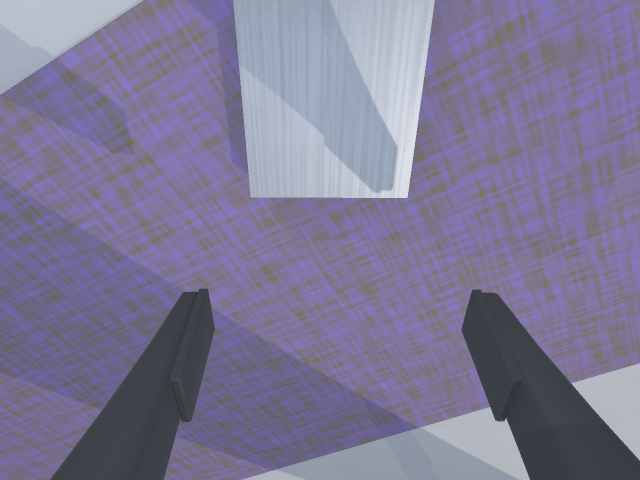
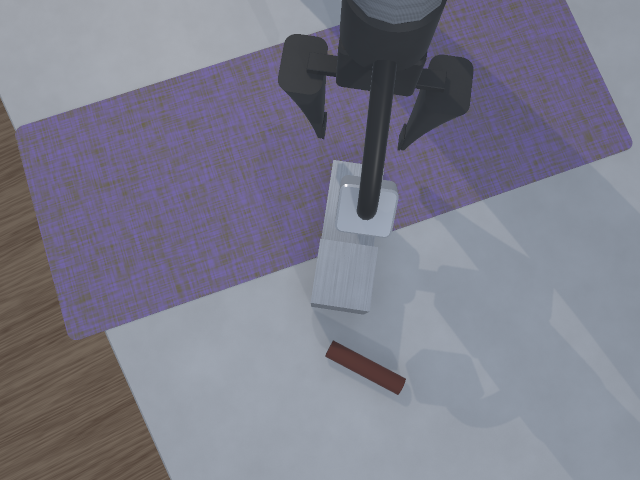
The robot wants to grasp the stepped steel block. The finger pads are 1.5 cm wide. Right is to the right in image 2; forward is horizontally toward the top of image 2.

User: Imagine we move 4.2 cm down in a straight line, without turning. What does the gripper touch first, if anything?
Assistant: Nothing
